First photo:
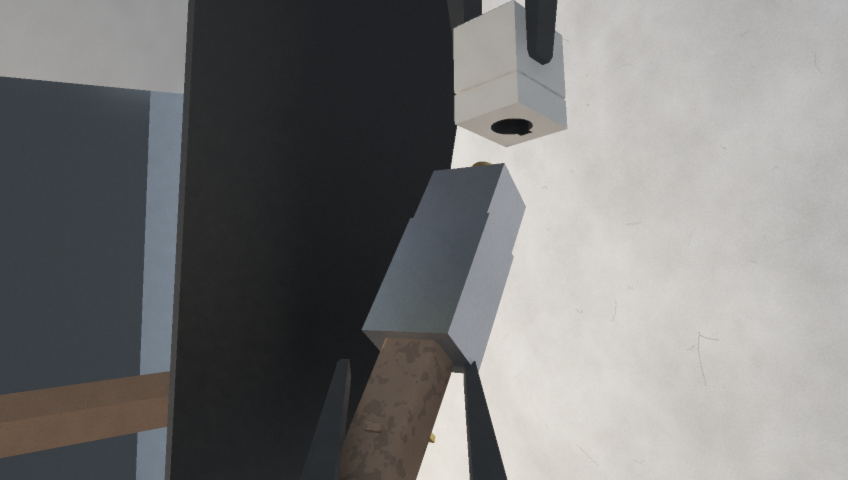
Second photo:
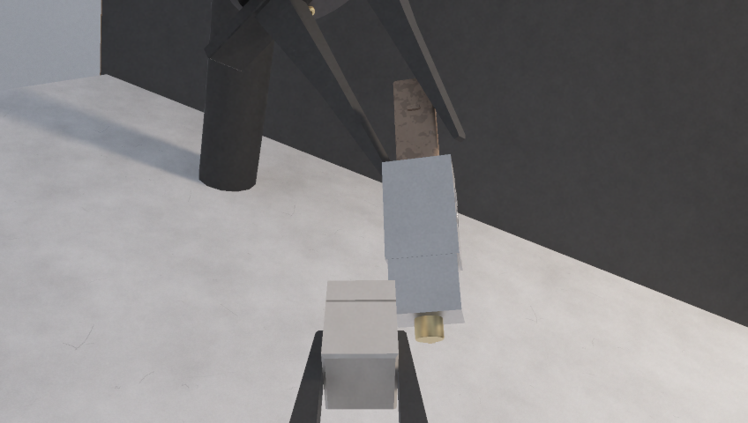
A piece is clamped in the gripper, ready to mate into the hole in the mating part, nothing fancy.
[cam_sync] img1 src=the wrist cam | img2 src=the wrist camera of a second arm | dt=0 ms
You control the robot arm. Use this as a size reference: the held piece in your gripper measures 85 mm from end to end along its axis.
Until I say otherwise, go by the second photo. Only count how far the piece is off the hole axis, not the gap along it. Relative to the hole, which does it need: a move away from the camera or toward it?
toward
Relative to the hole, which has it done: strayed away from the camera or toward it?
away
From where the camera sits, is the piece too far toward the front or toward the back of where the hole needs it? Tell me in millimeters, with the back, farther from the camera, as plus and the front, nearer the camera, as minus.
+16.1 mm
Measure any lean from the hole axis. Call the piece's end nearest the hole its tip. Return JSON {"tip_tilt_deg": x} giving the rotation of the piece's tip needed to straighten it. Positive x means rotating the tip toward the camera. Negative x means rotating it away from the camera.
{"tip_tilt_deg": 29}
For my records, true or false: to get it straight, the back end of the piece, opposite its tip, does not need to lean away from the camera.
False
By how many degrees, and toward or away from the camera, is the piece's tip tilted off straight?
29 degrees, away from the camera.
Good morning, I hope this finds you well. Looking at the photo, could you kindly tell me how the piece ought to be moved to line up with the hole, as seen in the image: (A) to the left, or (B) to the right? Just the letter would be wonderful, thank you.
A
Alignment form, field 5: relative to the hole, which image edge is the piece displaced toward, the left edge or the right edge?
Right edge
